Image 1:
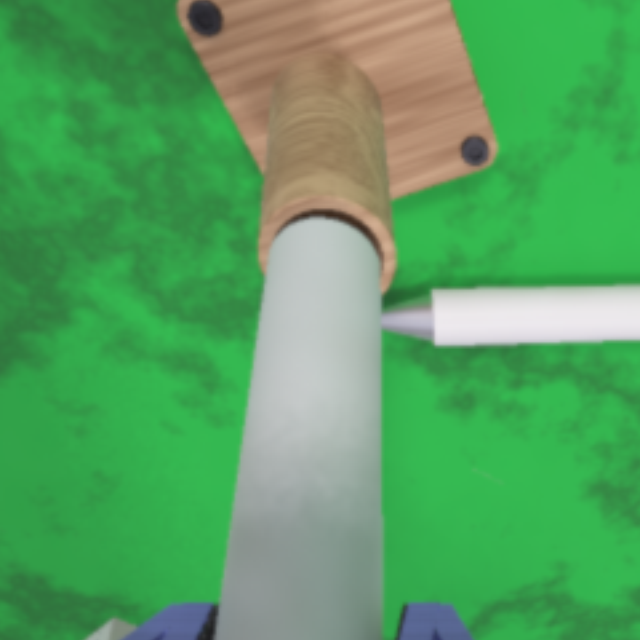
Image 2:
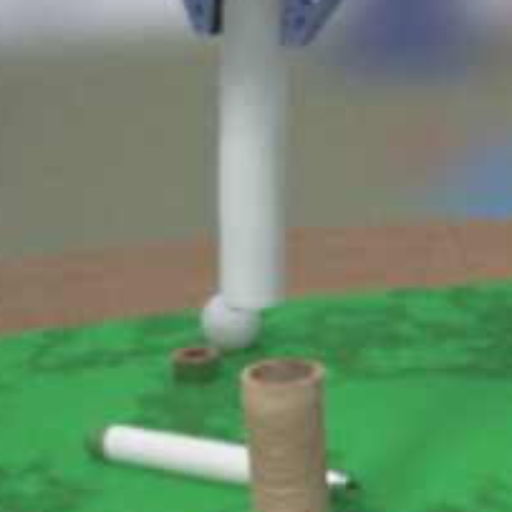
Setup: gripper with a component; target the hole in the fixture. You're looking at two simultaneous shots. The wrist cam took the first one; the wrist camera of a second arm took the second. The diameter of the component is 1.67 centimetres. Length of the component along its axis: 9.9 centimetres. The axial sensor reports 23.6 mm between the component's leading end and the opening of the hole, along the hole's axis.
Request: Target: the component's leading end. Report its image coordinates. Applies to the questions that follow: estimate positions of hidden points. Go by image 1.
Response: [325, 264]
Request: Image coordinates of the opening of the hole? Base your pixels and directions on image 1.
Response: [328, 259]
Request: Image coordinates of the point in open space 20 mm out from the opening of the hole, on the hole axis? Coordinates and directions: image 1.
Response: [328, 323]
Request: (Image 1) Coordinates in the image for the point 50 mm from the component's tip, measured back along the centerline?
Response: [310, 489]
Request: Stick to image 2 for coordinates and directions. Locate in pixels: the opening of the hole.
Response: [282, 371]
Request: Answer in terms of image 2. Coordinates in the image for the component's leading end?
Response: [252, 304]
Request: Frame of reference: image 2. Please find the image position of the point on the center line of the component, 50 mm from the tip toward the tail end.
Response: [253, 117]
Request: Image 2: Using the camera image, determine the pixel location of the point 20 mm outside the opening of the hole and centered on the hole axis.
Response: [279, 305]
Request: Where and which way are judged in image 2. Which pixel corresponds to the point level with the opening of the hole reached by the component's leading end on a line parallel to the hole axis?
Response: [257, 386]
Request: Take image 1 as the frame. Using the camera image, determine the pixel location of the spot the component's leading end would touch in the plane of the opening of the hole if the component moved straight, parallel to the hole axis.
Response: [325, 190]
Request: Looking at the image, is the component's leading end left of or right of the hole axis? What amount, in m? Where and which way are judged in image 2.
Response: left, 0.0074 m
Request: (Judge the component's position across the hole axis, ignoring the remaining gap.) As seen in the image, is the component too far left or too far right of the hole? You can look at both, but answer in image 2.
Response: Too far left
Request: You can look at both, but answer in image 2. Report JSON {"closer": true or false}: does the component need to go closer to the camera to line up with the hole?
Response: {"closer": false}
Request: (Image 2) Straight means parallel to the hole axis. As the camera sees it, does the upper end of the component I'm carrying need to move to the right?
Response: No
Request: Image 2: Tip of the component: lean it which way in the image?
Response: Right
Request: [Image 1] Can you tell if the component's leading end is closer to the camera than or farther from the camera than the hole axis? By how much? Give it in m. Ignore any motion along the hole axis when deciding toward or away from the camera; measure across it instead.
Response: closer, 0.0133 m
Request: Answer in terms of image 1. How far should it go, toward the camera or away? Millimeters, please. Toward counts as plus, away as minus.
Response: -13.3 mm
